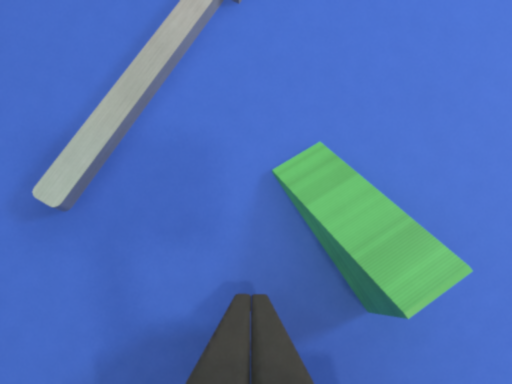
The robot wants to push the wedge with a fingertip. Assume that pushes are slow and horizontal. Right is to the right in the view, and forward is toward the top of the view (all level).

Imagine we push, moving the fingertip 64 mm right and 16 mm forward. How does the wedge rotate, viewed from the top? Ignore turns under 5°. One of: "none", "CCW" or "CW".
CCW

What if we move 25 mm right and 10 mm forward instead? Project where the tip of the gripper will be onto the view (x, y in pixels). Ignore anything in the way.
(315, 274)

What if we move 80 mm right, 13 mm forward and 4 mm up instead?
(458, 267)

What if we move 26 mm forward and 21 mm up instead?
(251, 226)

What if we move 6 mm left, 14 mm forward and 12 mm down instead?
(238, 267)

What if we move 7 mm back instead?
(251, 323)
